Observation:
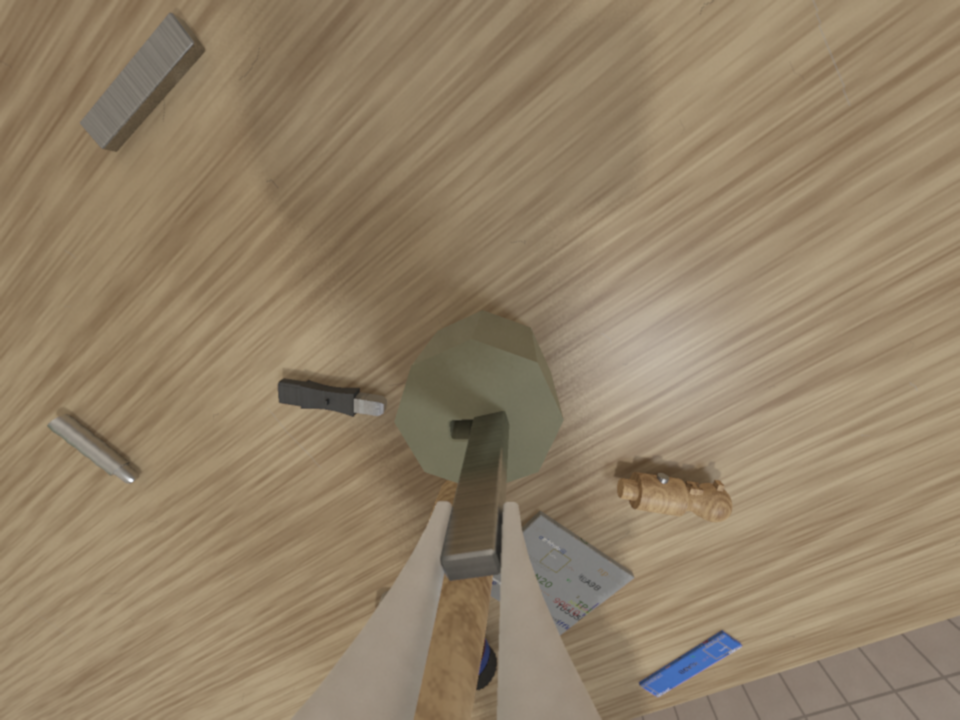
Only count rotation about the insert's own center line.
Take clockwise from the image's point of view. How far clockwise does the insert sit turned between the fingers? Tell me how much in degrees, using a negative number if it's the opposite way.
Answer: -13.1
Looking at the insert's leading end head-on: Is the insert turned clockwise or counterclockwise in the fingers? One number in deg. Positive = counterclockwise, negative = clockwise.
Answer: -13.1
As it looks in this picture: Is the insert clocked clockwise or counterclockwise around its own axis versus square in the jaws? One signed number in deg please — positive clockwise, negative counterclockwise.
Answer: -13.1
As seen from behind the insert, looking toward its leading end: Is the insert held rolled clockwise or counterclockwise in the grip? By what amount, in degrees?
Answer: counterclockwise, 13.1°
